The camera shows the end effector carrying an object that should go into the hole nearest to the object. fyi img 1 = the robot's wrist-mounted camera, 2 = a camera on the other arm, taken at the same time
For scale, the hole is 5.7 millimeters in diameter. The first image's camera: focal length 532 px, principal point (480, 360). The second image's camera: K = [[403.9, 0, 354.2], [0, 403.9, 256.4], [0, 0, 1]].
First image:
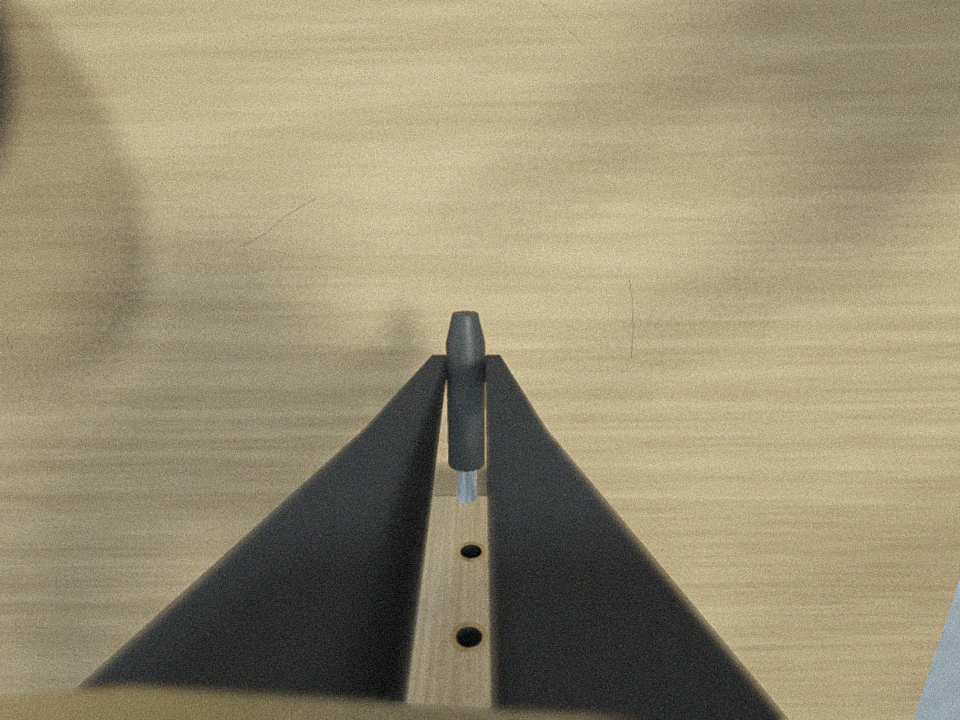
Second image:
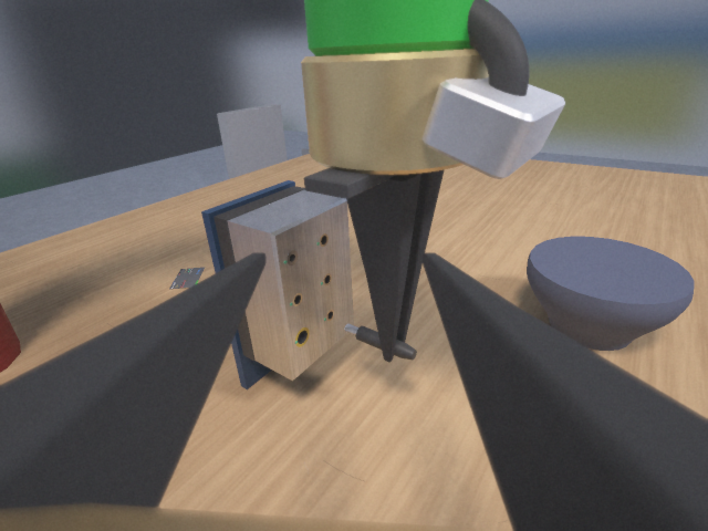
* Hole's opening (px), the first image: (471, 551)
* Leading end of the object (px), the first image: (466, 499)
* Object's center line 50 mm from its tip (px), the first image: (465, 314)
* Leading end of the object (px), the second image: (346, 327)
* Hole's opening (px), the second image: (330, 315)
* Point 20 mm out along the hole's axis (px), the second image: (354, 325)
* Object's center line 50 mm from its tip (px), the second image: (413, 354)
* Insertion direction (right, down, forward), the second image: [-0.81, -0.23, 0.54]
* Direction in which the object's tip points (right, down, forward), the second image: [-0.81, -0.23, 0.54]
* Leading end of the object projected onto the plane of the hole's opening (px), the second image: (332, 321)
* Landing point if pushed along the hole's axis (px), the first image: (467, 538)
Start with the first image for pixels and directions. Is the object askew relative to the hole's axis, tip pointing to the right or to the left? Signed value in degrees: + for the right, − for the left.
0.0
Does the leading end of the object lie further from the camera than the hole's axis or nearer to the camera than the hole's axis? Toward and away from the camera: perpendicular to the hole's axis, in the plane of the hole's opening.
Further
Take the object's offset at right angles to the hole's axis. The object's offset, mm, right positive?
-1 mm
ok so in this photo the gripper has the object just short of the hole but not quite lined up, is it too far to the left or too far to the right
too far to the left
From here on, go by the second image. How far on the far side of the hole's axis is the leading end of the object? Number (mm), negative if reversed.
5
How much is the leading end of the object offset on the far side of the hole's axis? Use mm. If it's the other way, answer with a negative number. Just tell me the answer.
5
